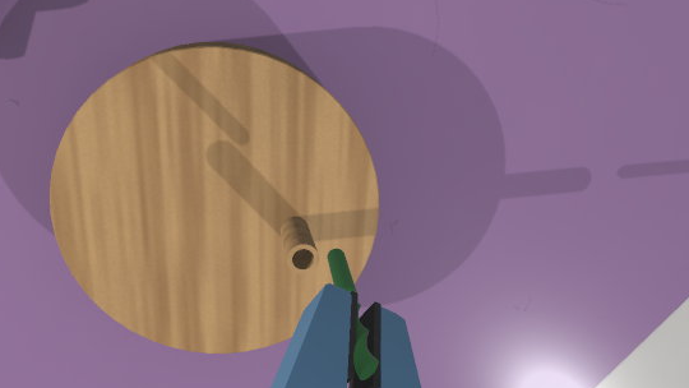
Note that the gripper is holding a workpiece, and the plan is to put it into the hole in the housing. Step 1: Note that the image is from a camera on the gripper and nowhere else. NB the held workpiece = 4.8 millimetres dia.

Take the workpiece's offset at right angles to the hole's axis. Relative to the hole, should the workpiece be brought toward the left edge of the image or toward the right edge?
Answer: It should be brought toward the left edge.
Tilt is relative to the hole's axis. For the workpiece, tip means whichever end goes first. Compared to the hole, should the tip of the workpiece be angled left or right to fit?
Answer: Left.
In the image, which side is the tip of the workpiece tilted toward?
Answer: Right
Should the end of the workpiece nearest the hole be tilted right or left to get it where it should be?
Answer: left
